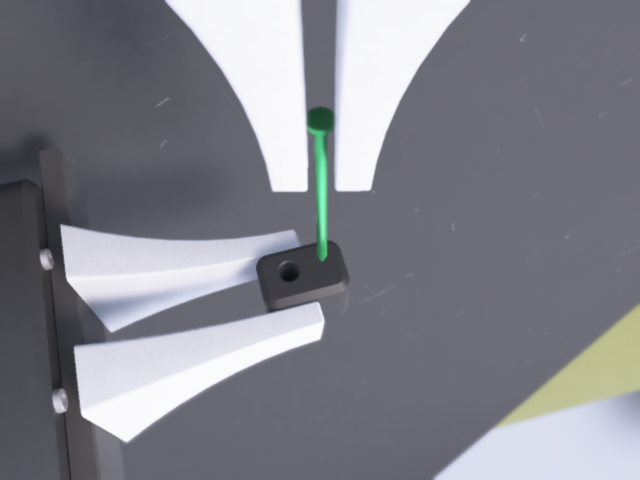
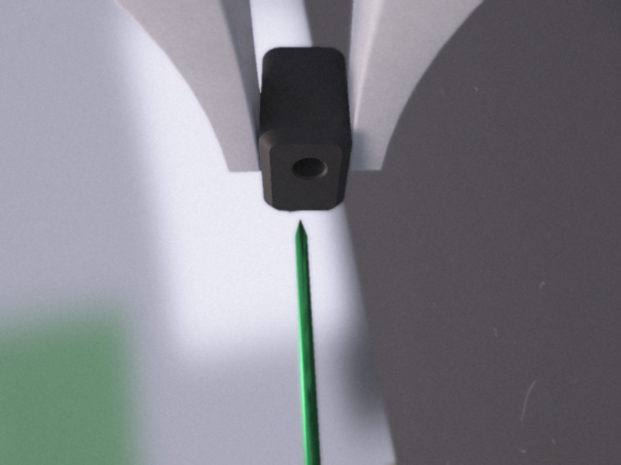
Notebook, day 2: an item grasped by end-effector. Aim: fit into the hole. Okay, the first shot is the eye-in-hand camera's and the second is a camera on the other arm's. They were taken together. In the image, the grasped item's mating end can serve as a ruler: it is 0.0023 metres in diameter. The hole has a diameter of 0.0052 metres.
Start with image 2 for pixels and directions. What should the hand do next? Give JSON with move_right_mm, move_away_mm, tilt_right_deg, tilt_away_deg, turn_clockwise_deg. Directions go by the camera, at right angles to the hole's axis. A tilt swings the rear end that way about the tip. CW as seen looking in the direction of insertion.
{"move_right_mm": 1.8, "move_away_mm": -8.0, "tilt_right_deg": -2, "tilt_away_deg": -1, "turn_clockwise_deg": 0}
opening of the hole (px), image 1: (289, 271)
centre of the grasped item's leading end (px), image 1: (321, 261)
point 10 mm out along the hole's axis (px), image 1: (286, 254)
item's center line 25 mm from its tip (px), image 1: (321, 206)
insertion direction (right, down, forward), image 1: [0.01, 0.44, 0.90]
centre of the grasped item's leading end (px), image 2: (300, 219)
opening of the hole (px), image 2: (309, 169)
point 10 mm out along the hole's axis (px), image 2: (311, 220)
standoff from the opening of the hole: 5 mm
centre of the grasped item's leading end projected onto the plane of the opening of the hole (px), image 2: (299, 197)
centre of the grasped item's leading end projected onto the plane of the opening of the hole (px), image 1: (322, 268)
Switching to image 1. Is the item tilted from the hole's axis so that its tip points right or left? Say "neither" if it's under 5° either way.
neither
